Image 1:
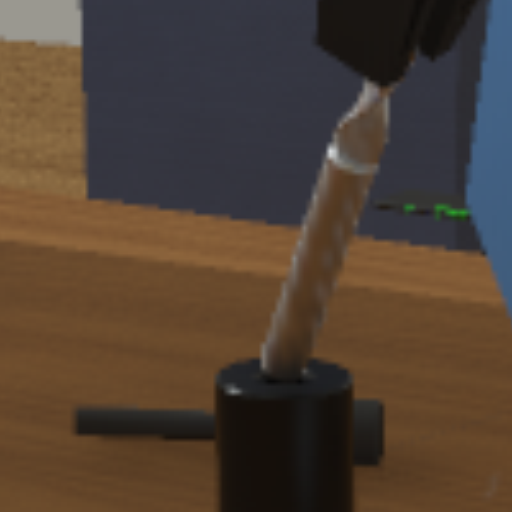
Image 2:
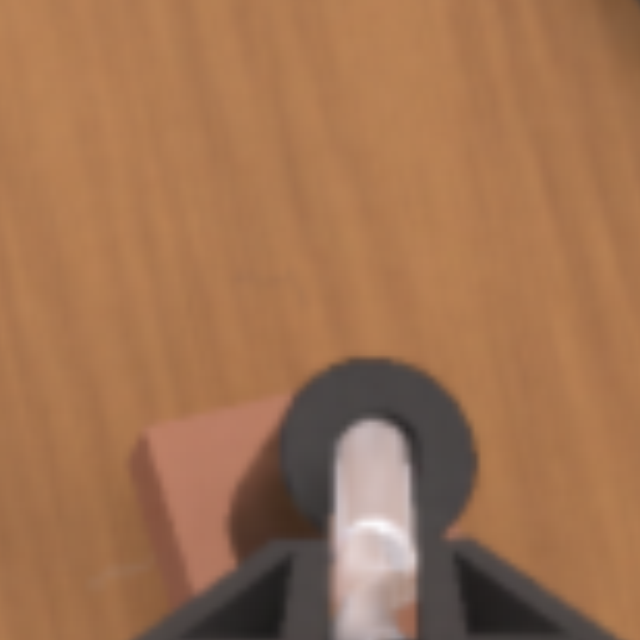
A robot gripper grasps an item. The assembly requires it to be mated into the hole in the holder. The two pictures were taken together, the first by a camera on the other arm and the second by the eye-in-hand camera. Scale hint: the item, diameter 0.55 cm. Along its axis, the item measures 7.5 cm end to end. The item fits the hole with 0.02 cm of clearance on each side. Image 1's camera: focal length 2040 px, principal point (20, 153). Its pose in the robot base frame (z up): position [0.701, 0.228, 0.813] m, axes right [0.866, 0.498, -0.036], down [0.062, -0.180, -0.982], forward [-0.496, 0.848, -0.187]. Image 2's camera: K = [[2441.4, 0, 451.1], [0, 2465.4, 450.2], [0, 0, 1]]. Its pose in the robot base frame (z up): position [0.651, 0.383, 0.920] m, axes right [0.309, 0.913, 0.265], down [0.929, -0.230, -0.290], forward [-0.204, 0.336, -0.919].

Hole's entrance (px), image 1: (283, 375)
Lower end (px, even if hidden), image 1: (282, 367)
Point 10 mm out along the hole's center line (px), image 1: (282, 293)
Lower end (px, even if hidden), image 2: (372, 454)
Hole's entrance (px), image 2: (380, 453)
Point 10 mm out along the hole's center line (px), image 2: (411, 414)
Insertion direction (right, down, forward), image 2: [-0.27, 0.29, 0.92]
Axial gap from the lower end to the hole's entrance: 1.3 mm
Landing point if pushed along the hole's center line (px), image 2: (368, 459)
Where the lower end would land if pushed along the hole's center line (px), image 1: (282, 377)
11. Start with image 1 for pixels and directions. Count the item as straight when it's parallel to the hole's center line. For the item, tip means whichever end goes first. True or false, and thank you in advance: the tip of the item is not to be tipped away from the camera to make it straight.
True
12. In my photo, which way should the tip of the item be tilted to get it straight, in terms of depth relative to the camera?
Toward the camera
